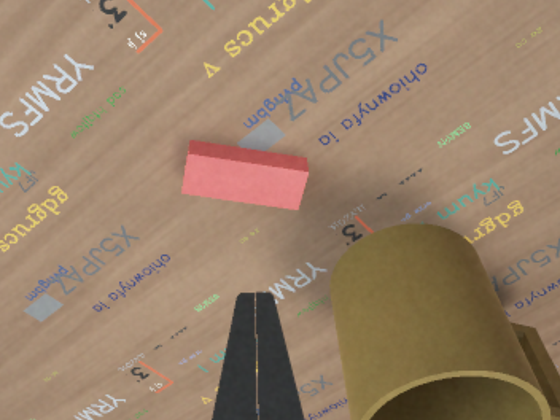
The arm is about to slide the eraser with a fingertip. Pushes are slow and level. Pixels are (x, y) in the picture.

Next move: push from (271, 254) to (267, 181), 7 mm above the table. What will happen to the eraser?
It slides, and turns counterclockwise by about 20° (seen from above).
